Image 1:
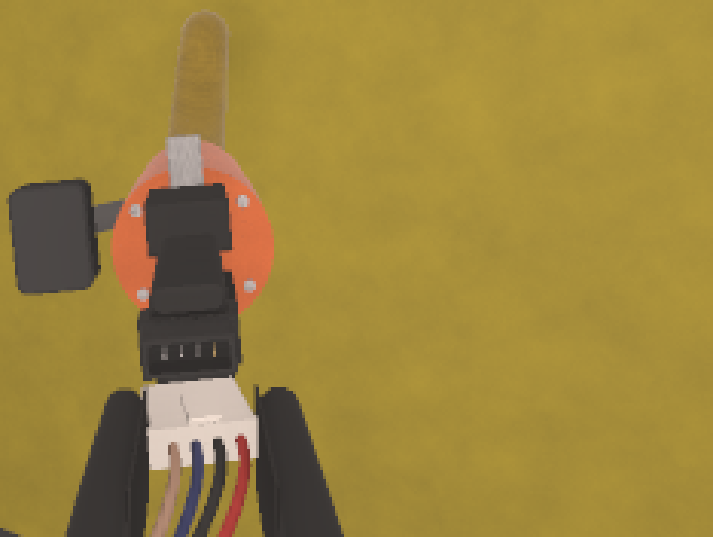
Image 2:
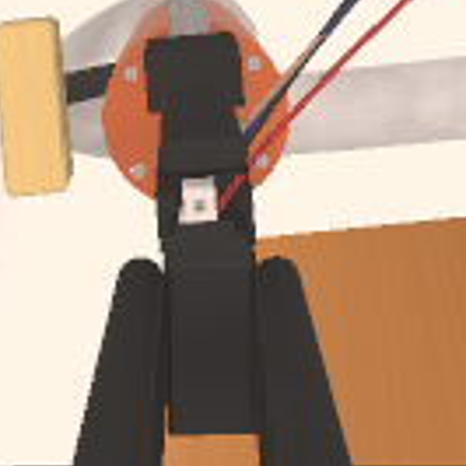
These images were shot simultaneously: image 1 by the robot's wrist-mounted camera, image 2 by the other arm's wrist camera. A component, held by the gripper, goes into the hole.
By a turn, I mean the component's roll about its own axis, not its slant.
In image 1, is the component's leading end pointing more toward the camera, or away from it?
away
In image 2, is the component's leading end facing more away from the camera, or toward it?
toward
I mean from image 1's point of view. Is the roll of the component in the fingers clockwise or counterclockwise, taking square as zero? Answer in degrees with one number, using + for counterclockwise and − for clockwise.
2
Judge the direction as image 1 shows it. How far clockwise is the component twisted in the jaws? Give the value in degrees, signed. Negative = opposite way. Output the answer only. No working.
-2
